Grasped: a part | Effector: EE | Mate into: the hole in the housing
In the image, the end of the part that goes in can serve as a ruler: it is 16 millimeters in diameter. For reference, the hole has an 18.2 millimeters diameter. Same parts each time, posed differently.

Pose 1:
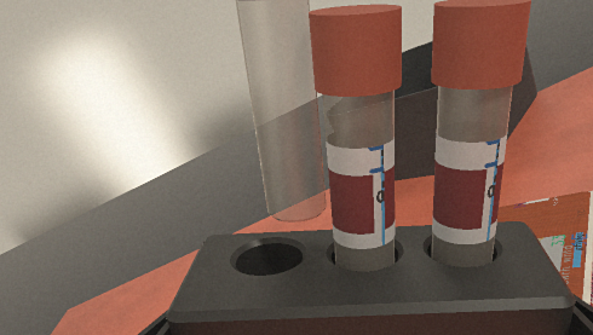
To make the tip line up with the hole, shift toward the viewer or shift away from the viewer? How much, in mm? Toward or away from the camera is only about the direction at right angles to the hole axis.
7.1 mm toward
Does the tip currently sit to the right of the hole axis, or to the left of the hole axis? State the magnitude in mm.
9.3 mm right

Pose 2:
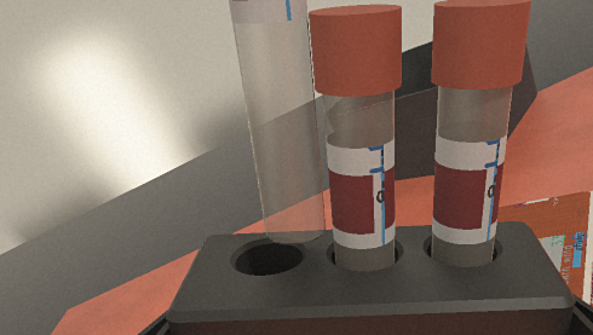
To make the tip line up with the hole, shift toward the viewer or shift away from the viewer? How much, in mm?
1.1 mm toward
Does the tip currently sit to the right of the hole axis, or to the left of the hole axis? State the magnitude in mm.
8.2 mm right

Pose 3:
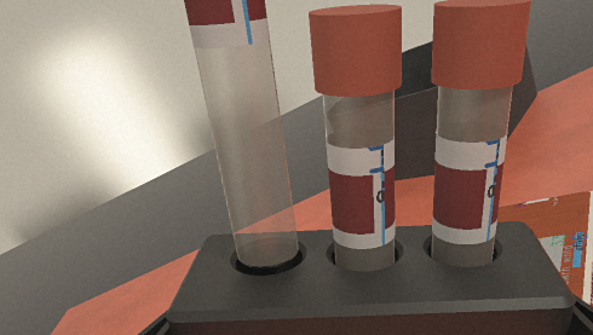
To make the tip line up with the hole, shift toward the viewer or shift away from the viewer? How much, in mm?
2.5 mm away
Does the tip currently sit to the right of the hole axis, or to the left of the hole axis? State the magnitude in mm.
0.0 mm

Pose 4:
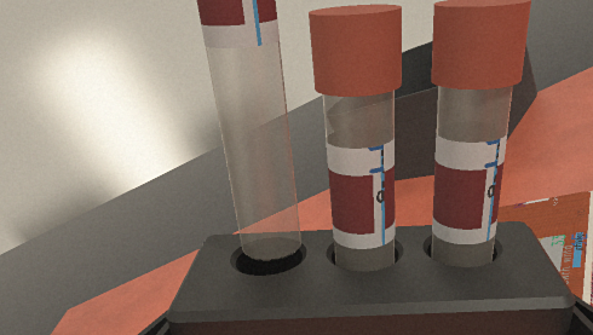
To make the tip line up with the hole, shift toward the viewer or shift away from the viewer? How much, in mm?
2.0 mm toward
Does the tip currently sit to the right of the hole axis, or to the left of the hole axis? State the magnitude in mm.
1.3 mm right

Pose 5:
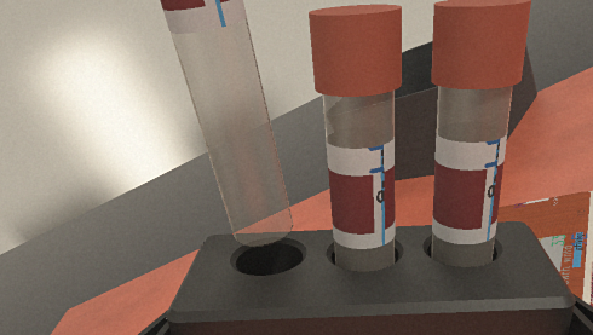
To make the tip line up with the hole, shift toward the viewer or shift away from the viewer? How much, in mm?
2.9 mm toward
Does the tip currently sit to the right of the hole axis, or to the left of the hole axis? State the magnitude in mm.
0.1 mm left
